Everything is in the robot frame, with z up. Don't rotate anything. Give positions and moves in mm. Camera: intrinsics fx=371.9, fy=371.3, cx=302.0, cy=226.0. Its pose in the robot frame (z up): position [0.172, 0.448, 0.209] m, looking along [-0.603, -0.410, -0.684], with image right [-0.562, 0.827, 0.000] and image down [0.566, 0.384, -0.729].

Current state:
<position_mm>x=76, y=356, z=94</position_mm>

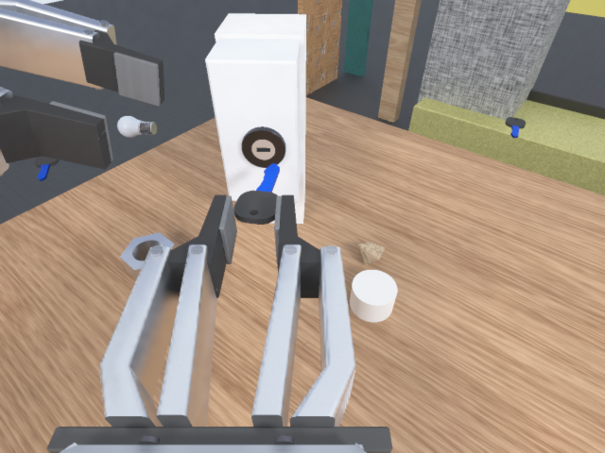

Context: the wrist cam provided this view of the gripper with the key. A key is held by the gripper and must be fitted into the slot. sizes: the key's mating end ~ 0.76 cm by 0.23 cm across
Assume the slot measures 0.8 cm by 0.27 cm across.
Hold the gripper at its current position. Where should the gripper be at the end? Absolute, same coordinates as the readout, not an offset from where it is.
x=76, y=356, z=94
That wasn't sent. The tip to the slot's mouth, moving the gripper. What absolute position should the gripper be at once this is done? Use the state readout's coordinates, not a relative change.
x=65, y=340, z=93
